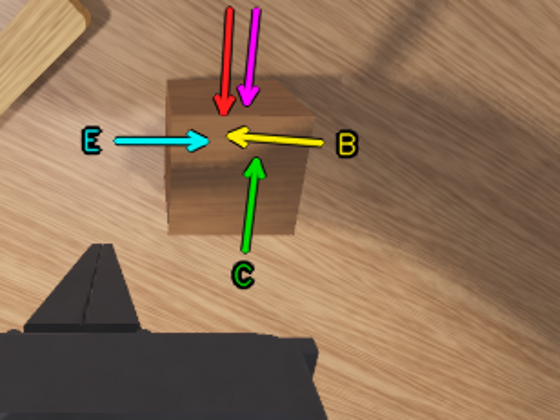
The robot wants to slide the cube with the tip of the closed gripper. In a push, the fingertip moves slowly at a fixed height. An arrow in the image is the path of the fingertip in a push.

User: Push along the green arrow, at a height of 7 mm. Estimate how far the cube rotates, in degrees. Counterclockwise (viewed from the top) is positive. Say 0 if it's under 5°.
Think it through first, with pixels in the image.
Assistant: The push goes from (245, 250) to (256, 161).
In the image, it goes mostly up.
The center of mass is at (226, 152). Projected to the push's height, it's at (219, 135).
The push's line passes right of the center of mass.
Pushing up, right of the center of mass, turns it counterclockwise.
Answer: 15
